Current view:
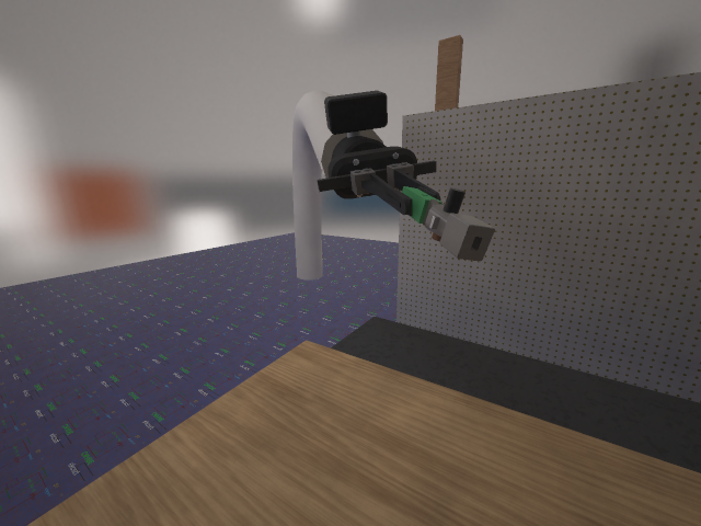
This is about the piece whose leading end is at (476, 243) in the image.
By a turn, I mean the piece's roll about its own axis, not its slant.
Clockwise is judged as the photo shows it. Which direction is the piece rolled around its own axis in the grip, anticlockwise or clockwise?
clockwise
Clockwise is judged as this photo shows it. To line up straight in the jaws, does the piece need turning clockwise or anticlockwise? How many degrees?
18° anticlockwise
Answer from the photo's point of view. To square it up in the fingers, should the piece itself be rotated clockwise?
no
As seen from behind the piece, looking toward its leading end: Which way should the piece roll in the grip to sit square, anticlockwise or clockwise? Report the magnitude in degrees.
18° clockwise
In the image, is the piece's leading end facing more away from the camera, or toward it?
toward
